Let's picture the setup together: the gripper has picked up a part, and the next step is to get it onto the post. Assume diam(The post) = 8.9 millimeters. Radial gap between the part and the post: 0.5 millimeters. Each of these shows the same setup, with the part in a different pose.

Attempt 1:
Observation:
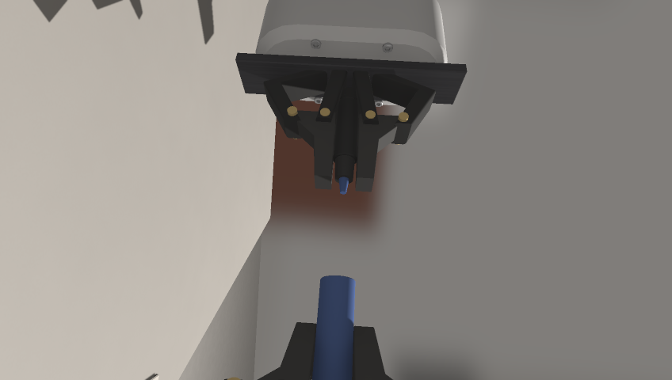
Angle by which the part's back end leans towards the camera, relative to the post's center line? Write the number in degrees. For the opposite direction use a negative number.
0
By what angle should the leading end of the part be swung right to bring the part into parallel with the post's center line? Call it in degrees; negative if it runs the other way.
0
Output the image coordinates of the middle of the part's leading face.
[337, 279]

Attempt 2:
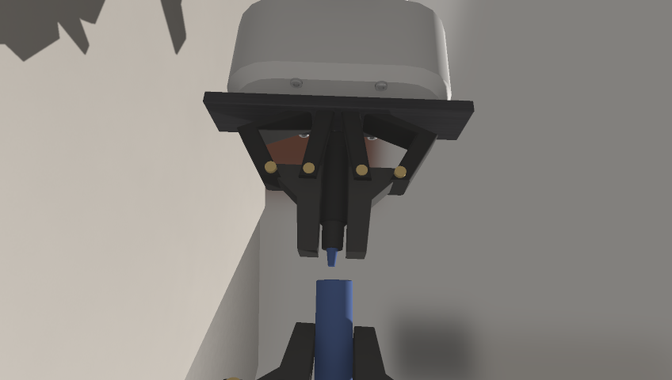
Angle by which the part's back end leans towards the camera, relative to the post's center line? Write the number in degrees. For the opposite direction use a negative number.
-6
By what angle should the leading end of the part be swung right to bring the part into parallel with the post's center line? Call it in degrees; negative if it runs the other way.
+2
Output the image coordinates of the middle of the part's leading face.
[334, 280]

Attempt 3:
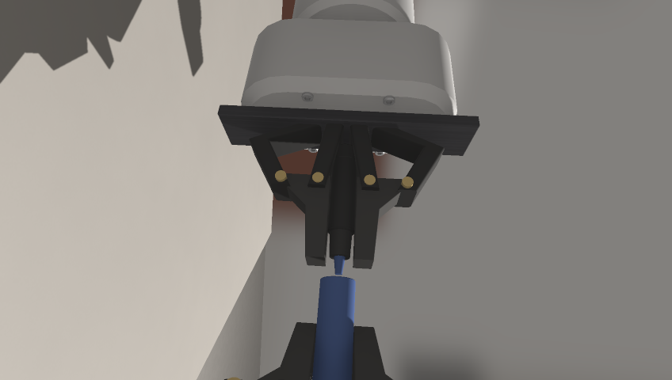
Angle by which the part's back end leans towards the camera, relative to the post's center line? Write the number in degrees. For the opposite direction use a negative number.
-2
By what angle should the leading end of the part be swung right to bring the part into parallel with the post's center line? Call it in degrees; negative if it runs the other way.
0
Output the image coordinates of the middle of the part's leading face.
[337, 279]

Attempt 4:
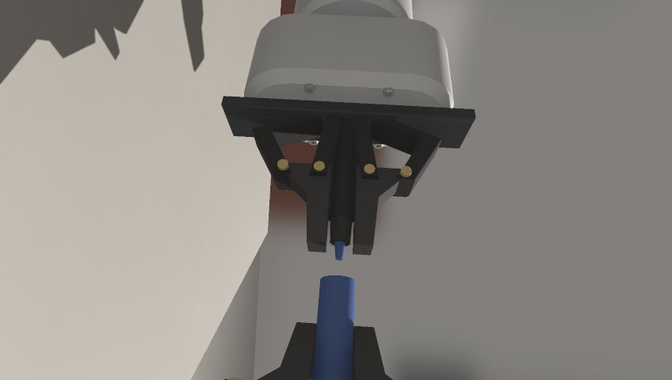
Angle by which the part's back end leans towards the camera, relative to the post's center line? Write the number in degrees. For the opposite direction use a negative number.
0
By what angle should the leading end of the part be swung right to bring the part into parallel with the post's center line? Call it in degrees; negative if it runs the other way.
0
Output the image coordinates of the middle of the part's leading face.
[337, 279]

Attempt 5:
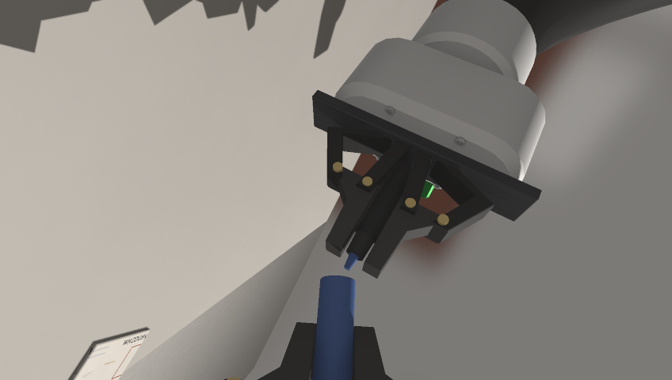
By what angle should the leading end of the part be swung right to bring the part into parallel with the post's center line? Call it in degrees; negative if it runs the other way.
+27
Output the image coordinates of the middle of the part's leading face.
[337, 279]

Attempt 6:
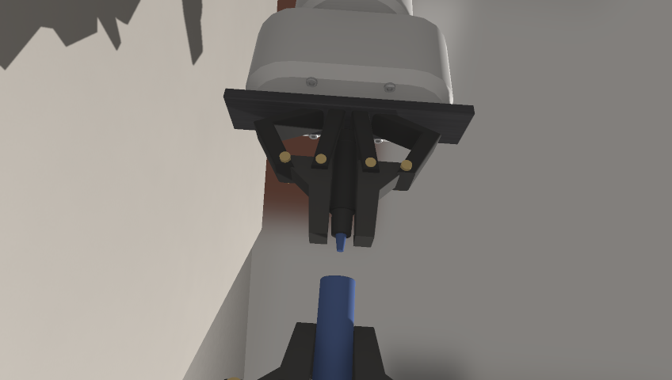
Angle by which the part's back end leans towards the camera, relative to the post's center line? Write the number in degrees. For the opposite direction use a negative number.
0
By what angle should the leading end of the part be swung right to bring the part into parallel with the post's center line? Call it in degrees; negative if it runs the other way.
0
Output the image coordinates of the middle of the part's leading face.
[337, 279]

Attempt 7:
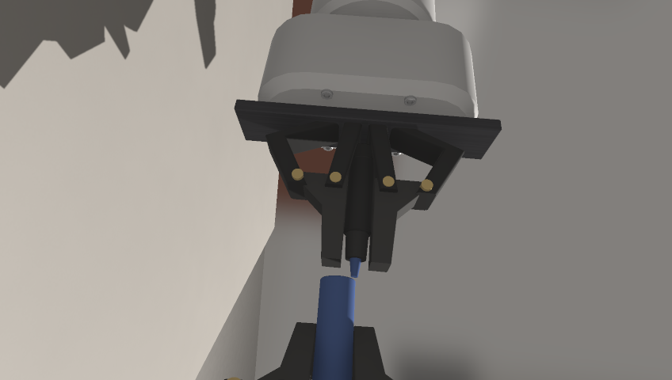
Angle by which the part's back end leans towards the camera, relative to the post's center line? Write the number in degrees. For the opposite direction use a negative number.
+1
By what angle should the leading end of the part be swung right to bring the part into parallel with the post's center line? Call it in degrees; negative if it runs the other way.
+2
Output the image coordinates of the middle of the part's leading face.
[337, 279]

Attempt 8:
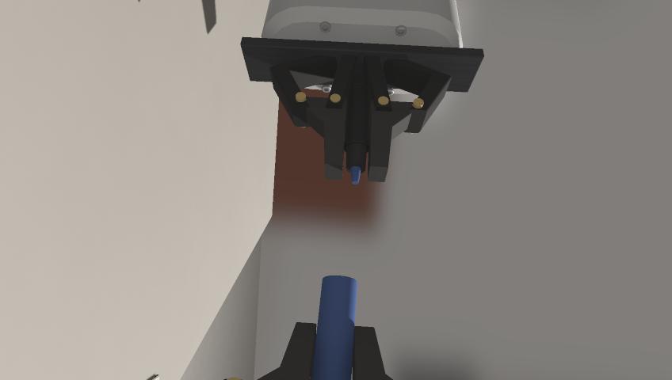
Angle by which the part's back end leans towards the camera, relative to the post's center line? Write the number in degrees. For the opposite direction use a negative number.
0
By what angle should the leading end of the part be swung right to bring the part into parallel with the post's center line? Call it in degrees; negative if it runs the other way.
-2
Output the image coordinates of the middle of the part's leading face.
[339, 280]
